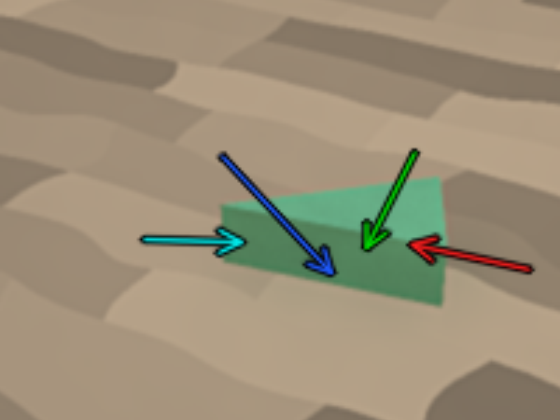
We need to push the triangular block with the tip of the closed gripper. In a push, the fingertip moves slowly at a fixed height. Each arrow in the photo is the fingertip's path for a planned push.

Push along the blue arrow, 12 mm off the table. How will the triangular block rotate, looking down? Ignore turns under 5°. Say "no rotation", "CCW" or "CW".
CCW
